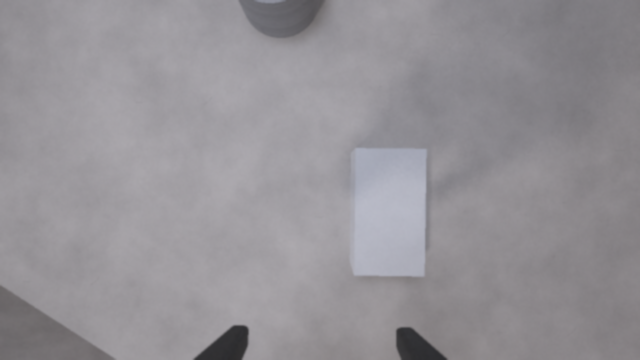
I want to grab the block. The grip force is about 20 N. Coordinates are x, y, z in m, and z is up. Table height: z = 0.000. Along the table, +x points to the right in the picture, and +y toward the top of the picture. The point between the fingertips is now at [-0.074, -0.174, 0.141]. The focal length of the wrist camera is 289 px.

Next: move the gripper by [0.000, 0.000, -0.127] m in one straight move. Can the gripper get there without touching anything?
No.
